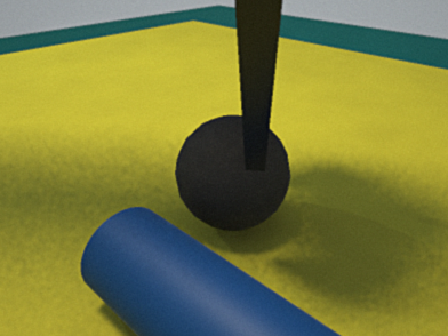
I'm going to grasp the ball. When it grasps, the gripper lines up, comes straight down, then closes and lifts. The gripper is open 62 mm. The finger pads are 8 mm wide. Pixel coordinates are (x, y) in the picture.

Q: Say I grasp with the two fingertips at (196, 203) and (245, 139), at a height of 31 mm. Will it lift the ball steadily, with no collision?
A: Yes
